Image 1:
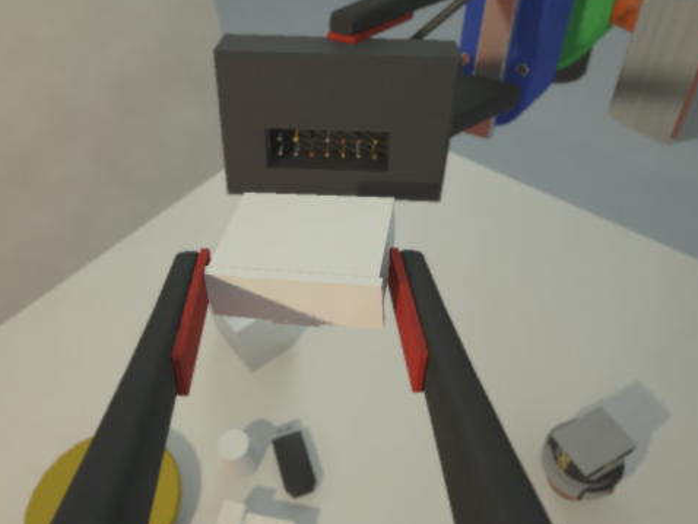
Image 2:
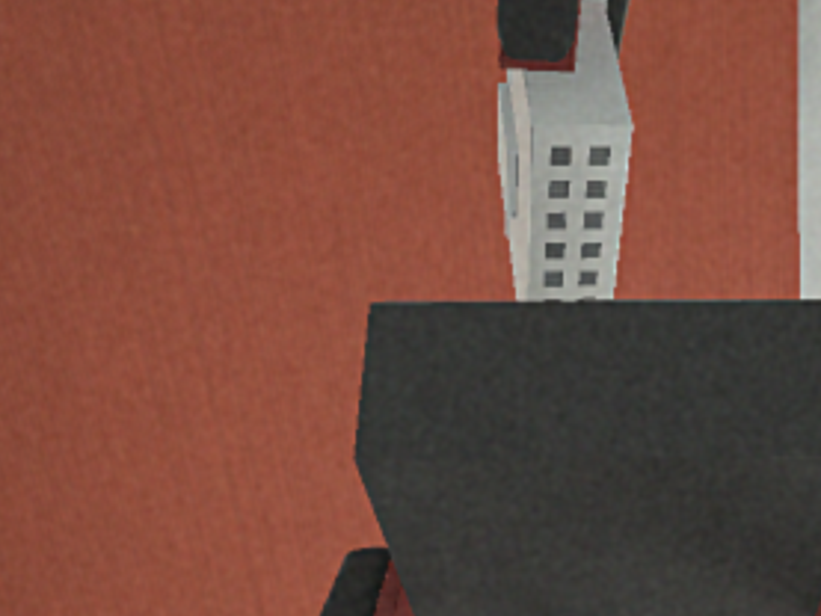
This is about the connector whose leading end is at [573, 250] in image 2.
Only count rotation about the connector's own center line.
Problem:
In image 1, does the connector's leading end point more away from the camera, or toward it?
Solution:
away
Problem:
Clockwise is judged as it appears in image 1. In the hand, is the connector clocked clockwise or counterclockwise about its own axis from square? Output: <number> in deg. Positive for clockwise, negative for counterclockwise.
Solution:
-7
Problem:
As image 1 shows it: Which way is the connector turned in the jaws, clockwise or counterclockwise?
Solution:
counterclockwise
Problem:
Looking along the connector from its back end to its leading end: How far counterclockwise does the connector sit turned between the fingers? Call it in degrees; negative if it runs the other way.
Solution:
7
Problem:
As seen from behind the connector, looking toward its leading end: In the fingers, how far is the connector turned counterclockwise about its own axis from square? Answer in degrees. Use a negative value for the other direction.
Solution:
7
